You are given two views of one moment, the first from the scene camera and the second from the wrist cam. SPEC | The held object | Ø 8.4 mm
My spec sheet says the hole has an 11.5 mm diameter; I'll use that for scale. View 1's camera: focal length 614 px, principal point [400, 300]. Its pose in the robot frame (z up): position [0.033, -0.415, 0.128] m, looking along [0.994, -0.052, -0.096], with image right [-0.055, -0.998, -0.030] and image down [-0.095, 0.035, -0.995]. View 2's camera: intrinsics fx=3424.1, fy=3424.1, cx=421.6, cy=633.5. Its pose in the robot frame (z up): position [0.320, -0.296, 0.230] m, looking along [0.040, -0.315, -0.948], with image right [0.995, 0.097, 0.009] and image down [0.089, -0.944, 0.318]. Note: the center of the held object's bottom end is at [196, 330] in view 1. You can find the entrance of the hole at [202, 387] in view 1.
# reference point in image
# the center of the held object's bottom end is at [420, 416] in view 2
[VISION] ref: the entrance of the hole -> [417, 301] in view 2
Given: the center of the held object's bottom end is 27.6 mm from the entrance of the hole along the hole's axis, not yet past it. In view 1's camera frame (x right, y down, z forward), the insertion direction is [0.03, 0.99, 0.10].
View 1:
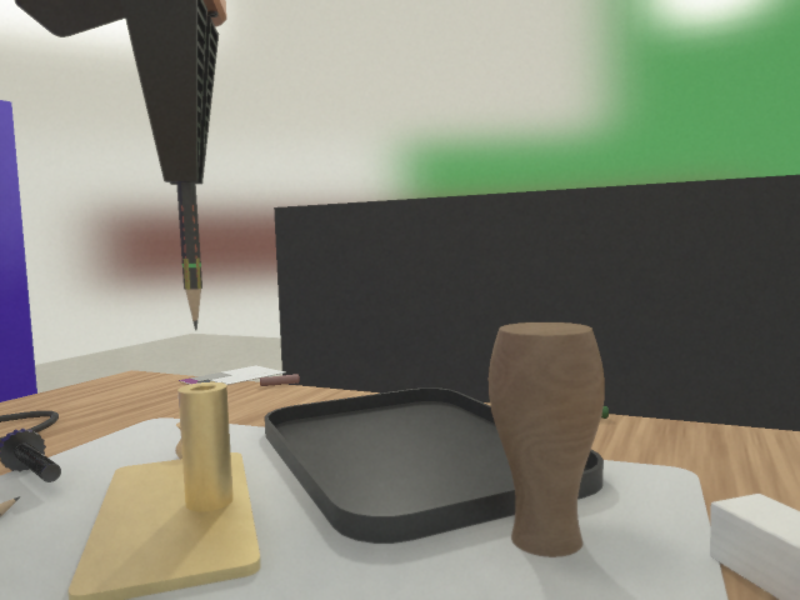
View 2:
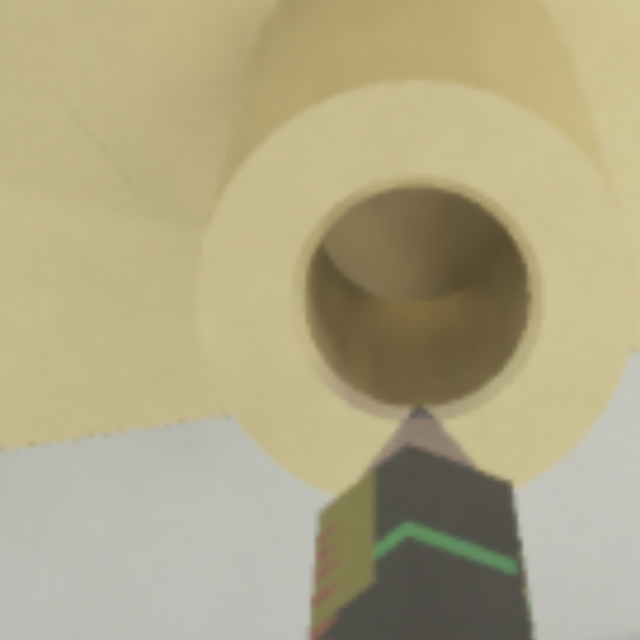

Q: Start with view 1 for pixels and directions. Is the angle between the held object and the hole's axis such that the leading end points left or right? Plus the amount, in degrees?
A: 0°
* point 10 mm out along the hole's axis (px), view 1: [201, 366]
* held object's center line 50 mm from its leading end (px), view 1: [188, 223]
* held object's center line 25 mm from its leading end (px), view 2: [425, 594]
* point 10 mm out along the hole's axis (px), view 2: [419, 348]
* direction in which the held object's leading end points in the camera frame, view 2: [-0.01, -0.31, 0.95]
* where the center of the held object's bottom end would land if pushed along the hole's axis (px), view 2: [415, 275]
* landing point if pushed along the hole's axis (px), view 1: [199, 387]
